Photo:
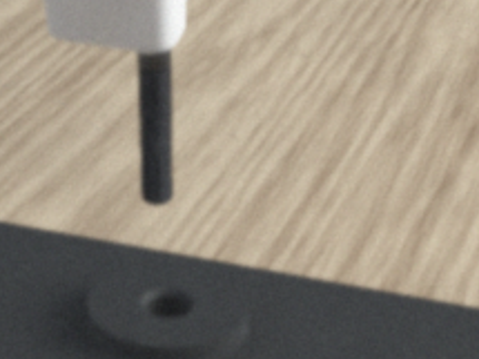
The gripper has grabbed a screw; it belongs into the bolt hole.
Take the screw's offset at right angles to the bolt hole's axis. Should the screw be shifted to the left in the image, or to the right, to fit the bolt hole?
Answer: It should be shifted to the right.

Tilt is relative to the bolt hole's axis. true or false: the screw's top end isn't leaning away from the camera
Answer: true

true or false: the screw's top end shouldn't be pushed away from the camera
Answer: false

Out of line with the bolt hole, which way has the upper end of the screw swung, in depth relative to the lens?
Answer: Toward the lens

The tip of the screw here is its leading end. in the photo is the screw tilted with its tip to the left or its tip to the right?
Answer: right

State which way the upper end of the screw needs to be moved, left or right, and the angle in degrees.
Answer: Right, 2 degrees
